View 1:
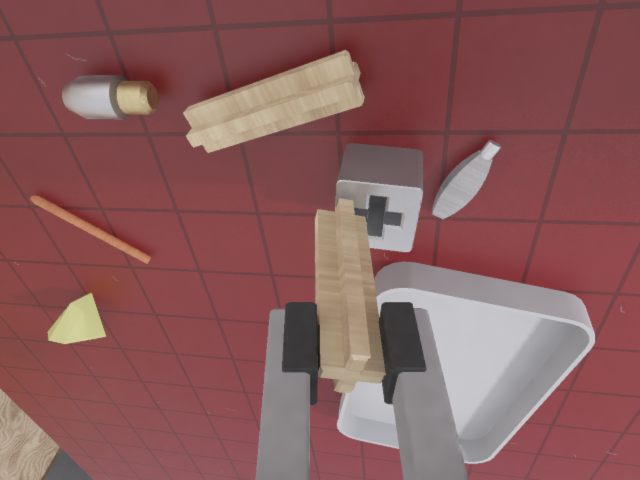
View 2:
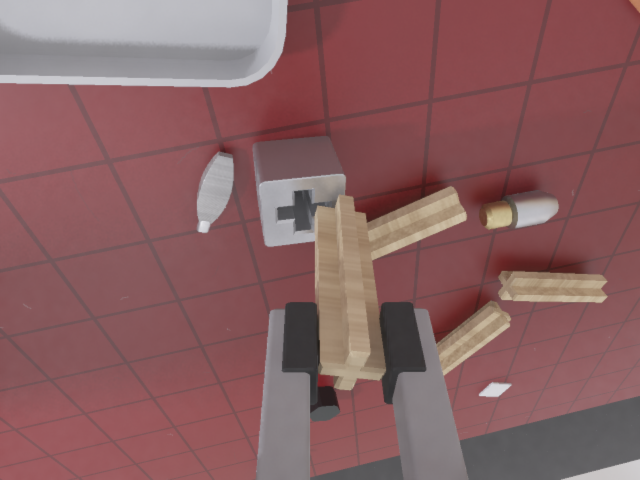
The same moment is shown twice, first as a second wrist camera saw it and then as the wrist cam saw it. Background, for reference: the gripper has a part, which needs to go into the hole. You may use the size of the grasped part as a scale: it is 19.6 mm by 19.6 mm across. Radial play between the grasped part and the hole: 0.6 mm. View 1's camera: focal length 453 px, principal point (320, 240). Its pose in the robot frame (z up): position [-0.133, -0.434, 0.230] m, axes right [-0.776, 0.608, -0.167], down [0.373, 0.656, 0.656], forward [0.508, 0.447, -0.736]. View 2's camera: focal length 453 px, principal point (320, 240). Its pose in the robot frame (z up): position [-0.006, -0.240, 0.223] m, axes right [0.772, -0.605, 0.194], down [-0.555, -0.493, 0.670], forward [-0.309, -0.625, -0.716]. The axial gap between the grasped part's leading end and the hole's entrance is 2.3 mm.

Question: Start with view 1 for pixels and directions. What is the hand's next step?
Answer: Tilt the part's tail end 10 degrees left, pivoting on its tip. Turn it 12 degrees counterclockwise, as seen from its tail end. Shift the part 14 mm right. Then push it straight in.
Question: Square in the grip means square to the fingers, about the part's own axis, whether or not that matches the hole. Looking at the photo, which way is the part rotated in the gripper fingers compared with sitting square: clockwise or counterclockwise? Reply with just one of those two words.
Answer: clockwise
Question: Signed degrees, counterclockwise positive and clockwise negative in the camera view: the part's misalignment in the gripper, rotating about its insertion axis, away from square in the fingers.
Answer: -12°
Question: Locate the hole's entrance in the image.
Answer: (375, 218)
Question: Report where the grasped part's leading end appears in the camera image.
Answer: (339, 216)
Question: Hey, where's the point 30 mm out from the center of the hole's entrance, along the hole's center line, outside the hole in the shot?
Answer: (369, 270)
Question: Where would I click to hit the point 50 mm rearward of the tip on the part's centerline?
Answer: (347, 315)
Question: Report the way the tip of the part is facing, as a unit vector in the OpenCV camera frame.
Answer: [-0.01, -0.67, 0.74]
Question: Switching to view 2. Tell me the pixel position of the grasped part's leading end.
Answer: (339, 213)
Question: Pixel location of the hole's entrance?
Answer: (303, 212)
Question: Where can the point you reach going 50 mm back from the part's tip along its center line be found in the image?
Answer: (347, 311)
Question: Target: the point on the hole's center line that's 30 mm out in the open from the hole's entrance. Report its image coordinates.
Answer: (318, 265)
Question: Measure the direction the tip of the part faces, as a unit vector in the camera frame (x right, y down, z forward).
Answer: [-0.01, -0.67, 0.74]
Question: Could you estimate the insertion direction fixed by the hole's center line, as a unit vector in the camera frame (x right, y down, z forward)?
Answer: [-0.19, -0.67, 0.72]
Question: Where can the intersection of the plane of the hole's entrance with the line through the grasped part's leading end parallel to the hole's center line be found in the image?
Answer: (338, 209)
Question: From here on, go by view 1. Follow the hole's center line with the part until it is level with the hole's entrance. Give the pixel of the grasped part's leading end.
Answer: (340, 213)
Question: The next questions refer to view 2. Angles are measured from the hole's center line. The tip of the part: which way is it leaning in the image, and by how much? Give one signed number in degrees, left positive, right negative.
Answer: -10°
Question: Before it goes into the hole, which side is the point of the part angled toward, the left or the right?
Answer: It's angled toward the right.
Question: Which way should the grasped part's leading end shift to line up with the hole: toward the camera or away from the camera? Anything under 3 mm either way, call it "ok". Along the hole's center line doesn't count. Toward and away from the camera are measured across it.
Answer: Toward
